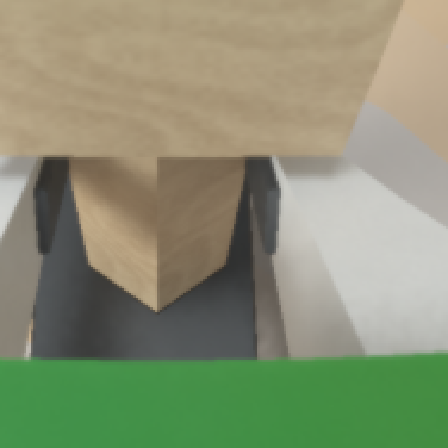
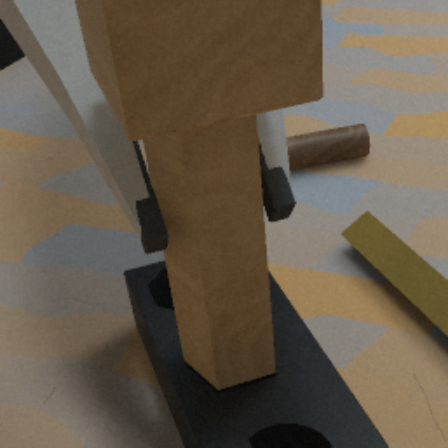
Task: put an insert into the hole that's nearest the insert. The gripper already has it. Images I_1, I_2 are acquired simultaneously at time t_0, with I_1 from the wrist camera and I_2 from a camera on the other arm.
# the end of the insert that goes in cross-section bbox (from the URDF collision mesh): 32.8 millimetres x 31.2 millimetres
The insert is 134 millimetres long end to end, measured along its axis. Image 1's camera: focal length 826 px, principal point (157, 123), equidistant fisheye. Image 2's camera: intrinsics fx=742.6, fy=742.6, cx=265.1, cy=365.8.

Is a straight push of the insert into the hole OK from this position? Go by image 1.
Yes. It's lined up and straight, so guide it straight in.
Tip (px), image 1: (157, 244)
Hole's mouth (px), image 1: (157, 247)
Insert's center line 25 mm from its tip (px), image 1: (157, 203)
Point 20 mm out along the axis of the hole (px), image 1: (157, 215)
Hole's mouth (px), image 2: (234, 359)
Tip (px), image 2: (233, 355)
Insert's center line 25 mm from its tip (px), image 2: (226, 297)
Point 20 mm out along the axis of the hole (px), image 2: (228, 313)
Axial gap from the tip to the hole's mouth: 2 mm
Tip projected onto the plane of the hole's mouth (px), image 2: (234, 359)
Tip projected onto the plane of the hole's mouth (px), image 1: (157, 246)
